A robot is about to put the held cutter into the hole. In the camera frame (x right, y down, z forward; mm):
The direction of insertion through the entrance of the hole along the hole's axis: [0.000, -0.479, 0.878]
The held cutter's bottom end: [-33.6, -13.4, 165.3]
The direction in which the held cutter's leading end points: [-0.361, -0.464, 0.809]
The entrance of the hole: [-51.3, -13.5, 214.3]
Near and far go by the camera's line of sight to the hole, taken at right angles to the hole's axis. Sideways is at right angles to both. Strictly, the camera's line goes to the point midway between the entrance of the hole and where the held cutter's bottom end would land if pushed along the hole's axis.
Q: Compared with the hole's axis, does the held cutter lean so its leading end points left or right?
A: left
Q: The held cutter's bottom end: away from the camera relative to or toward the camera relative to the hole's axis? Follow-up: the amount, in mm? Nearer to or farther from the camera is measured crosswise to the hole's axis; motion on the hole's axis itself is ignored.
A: toward, 29 mm
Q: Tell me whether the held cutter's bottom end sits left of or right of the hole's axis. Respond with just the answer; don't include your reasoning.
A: right
